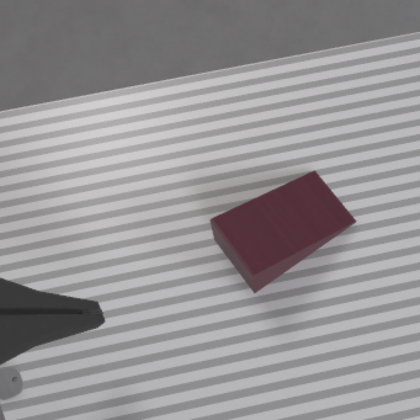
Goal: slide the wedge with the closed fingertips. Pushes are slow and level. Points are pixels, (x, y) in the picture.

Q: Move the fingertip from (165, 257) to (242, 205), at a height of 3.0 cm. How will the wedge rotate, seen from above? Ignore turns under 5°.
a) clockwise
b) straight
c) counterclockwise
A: a

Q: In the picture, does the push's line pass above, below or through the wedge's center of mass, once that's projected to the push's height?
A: Above it

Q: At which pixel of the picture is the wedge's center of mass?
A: (270, 234)
